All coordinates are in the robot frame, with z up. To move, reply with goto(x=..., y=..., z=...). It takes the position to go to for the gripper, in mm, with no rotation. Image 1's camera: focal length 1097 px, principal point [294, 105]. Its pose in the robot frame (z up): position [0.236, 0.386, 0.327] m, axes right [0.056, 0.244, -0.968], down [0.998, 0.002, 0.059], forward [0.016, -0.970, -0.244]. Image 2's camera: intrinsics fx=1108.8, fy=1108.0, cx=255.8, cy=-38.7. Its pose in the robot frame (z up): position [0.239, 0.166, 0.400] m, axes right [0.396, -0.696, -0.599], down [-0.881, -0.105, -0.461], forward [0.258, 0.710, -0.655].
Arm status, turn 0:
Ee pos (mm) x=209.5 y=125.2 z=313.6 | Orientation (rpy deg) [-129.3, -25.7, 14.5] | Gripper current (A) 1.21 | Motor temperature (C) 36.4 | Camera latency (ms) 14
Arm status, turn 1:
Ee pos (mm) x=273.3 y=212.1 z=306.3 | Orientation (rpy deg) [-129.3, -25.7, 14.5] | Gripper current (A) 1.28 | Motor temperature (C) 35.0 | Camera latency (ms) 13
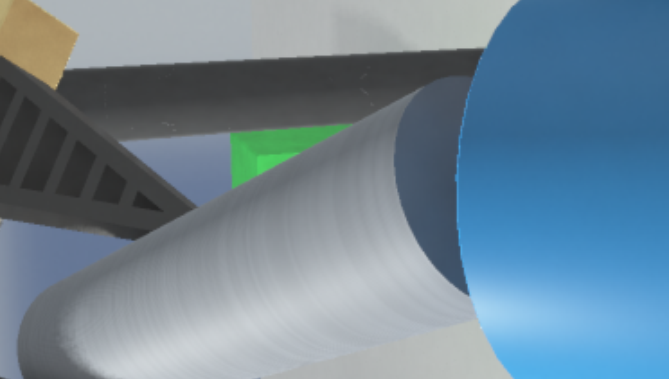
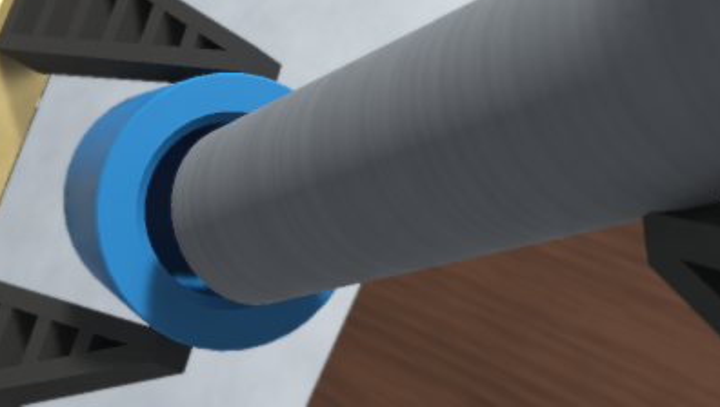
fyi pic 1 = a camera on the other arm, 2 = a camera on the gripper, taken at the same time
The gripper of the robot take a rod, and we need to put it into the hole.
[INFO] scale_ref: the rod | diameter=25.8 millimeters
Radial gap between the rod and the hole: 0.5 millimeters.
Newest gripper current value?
1.28 A
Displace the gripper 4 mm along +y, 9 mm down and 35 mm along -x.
goto(x=238.3, y=216.1, z=297.3)
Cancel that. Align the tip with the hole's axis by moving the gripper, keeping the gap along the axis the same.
goto(x=273.2, y=212.2, z=306.5)
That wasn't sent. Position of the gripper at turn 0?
x=209.5 y=125.2 z=313.6
